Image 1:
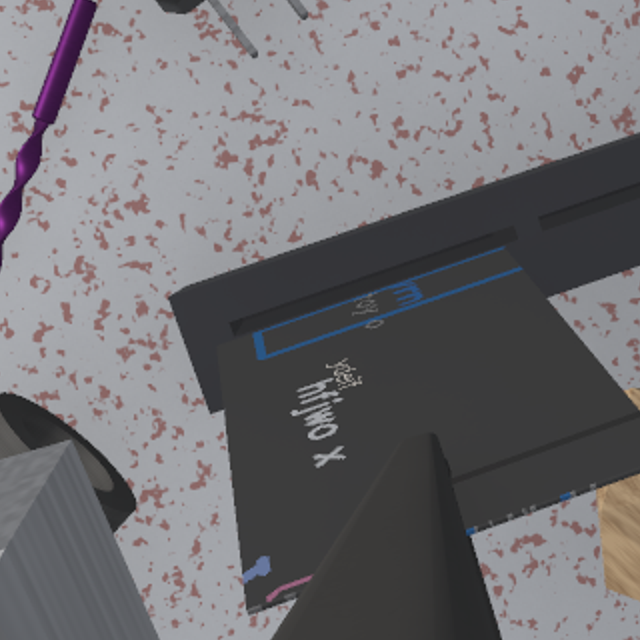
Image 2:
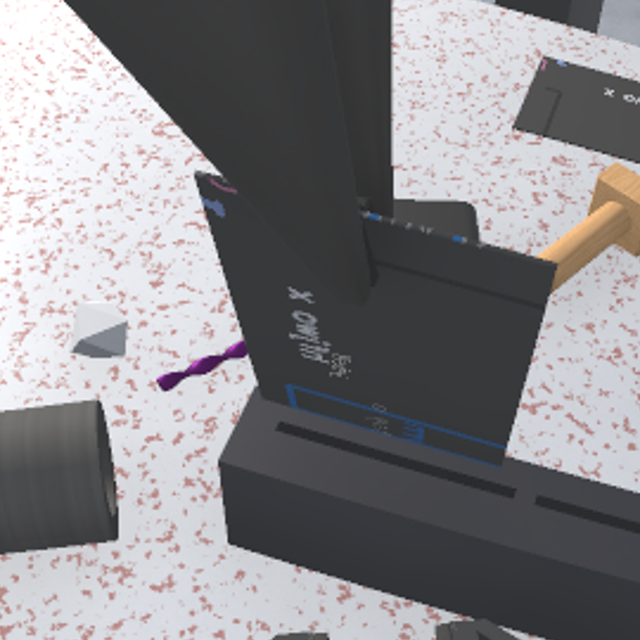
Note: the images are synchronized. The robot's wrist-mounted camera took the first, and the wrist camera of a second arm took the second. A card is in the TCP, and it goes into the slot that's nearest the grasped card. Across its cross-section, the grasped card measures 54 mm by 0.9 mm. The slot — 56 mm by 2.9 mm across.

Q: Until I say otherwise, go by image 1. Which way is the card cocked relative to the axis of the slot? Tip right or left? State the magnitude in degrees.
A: 6° left
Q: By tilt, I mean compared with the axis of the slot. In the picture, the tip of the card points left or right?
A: left
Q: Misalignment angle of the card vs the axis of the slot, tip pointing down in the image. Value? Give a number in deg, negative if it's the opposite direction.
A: -15
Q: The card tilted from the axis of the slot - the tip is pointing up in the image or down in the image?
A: Up
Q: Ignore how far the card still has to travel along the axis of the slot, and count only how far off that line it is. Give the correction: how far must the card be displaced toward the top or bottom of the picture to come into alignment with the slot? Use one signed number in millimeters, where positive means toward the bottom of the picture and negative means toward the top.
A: -2.4 mm
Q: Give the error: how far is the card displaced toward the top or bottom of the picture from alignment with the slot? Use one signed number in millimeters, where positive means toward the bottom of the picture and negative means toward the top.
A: +2.4 mm
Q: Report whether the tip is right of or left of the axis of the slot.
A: Left
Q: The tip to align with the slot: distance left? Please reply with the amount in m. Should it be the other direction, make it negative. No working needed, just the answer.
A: -0.0029
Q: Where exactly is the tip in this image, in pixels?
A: (362, 297)
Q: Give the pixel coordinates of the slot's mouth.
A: (375, 280)
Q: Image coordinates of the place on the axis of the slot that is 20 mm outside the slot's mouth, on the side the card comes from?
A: (380, 286)
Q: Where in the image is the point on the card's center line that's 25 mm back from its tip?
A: (384, 348)
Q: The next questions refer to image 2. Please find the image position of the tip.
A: (380, 431)
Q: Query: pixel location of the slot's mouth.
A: (394, 459)
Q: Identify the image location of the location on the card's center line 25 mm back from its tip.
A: (378, 386)
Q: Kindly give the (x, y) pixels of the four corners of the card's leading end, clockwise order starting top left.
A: (269, 397), (495, 463), (494, 466), (268, 400)
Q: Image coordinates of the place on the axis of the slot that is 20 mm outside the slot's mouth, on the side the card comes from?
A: (401, 404)
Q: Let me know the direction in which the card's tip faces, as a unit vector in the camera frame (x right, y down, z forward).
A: [0.03, 0.40, 0.92]
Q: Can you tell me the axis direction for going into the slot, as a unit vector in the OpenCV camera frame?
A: [-0.05, 0.63, 0.77]
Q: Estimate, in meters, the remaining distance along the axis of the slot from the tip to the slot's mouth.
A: 0.0107 m
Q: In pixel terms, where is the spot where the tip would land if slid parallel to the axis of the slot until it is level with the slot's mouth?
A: (377, 460)
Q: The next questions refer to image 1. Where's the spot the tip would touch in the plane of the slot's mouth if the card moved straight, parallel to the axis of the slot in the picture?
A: (359, 293)
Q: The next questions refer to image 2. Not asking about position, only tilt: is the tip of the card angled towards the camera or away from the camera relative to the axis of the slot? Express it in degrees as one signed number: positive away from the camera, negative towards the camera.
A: 16
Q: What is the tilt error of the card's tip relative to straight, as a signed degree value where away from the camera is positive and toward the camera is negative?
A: +16°
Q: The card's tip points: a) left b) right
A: b
